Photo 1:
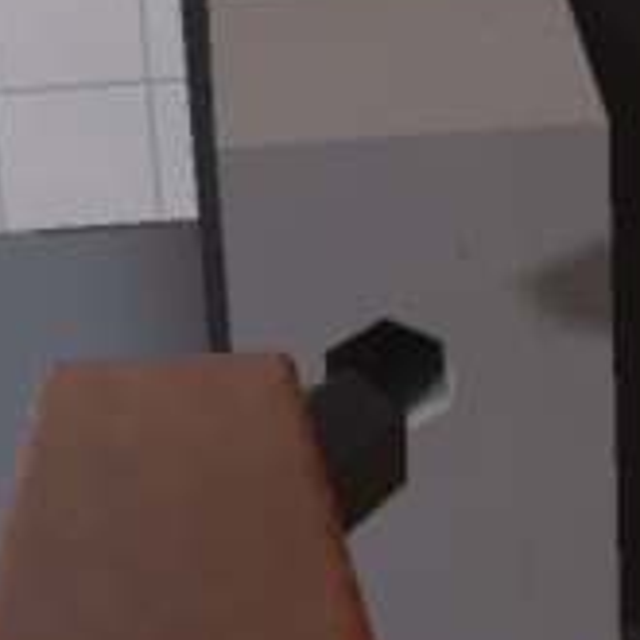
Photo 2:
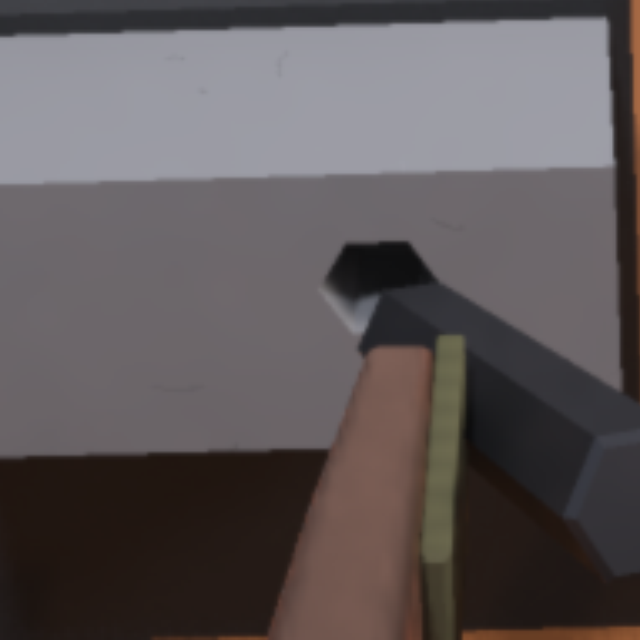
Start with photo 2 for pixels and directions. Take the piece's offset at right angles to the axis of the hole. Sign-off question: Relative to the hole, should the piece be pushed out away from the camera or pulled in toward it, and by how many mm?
Out away from the camera, 3.5 mm
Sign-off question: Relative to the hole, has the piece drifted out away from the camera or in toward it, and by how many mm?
In toward the camera, 3.5 mm
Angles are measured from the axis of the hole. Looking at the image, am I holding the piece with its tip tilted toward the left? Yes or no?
Yes
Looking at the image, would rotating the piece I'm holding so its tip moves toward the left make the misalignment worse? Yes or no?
Yes
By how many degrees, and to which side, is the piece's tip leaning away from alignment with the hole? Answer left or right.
15 degrees, left
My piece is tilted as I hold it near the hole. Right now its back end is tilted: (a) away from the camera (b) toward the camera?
b
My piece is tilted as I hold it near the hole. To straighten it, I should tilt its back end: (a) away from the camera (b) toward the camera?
a
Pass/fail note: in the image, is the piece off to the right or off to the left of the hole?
Off to the right
